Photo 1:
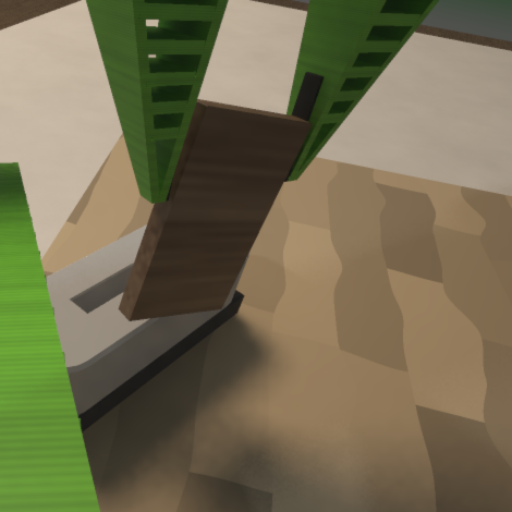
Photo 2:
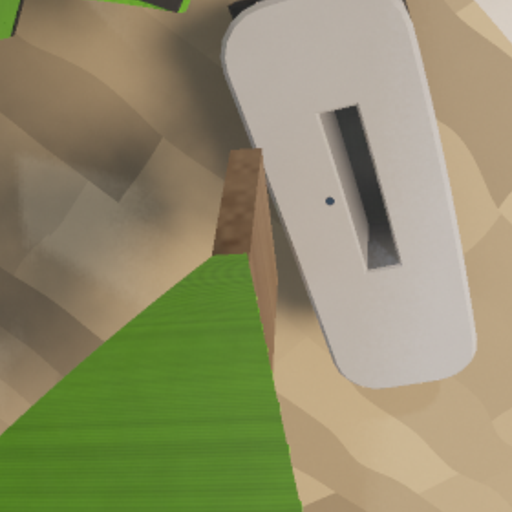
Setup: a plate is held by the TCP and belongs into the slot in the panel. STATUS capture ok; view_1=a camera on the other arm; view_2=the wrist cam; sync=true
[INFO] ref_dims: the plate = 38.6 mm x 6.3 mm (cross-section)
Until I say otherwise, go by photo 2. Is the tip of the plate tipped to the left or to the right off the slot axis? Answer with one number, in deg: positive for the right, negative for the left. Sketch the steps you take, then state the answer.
Tip at (256, 219)
10 mm back along its center line: (253, 250)
If it were straight, that would be at (248, 241)
The difference has a component of 6.1 px to the right
At about 4.77 px/mm, that's 6.1 / 4.77 = 1.3 mm
Its rear end leans asin(1.3 / 10) = 7° that way, so its tip points to the left
=> -7
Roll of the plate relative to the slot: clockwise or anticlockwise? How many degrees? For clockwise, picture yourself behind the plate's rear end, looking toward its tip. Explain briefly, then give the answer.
Across its tip, its midline runs from (242, 220) to (270, 219)
Matched to the slot, that would run from (243, 223) to (269, 216)
So it's rolled about 15° clockwise
=> 15 deg clockwise
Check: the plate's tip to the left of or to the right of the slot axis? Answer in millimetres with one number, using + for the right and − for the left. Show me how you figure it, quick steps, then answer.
Tip at (256, 219), slot at (362, 193)
Gap along the axis ≈ 4.9 mm
Pushed straight in, it lands at (259, 210)
Its miss has a component of 96.4 px to the left
Scale that way ≈ 4.48 px/mm
Offset = 96.4 / 4.48 = 21.5 mm
=> -21.5
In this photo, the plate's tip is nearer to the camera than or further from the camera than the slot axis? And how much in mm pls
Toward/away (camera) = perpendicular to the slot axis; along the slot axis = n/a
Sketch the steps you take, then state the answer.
Photo 2: tip at (256, 219), slot at (362, 193)
Photo 1: tip at (172, 309), slot at (121, 281)
Let g be the gap along the axis, d the offset away from photo 2's camera, and s the offset to the right in photo 2
s ≈ -21.5 mm
In photo 2 it looks 6.7 mm out along the axis: 0.41 g + 0.89 d + 0.18 s = 6.7
In photo 1 it looks -6.5 mm out along the axis: 0.77 g + 0.26 d + 0.59 s = -6.5
Solving: g = 4.8 mm, d = 9.7 mm
=> 9.7 mm further
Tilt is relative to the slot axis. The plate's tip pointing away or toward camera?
toward
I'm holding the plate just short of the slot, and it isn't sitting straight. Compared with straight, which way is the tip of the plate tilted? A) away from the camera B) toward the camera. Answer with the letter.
B
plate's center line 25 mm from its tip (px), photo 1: (201, 239)
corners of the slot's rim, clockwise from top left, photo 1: (71, 299), (151, 253), (167, 264), (87, 312)
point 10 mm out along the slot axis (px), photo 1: (125, 258)
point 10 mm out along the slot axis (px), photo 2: (361, 213)
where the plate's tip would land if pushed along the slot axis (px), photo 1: (169, 320)
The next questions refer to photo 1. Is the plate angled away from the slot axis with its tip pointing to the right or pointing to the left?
left
